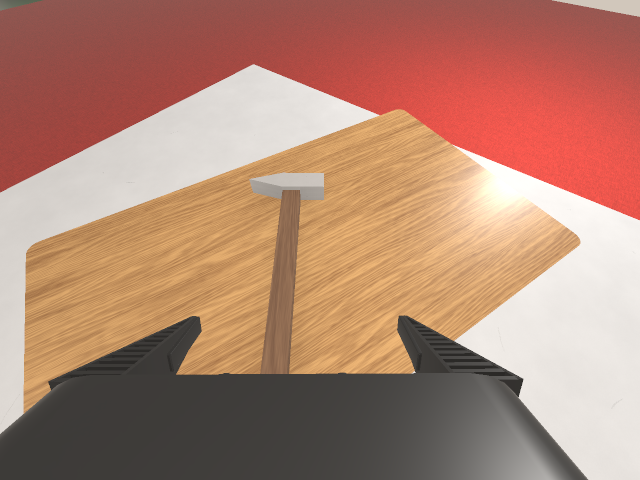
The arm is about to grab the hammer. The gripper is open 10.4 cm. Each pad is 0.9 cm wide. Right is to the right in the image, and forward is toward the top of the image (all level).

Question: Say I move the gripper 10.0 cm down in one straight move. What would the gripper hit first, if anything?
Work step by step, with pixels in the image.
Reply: Path of the gripper's tip: [299, 323] to [306, 356]
Height above the table: 11.5 cm to 1.5 cm
Nothing is in the way.
Answer: Nothing

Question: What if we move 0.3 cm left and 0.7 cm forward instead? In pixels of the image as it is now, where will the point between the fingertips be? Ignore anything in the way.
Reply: [294, 309]

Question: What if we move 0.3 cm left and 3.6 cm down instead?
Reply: [298, 339]

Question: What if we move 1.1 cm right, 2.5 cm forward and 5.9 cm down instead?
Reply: [320, 311]

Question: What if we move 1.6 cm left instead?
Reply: [269, 323]

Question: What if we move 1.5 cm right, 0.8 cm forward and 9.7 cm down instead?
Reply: [324, 346]

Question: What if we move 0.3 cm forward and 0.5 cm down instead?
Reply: [300, 320]

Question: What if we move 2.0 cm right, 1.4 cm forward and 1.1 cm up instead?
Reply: [338, 289]
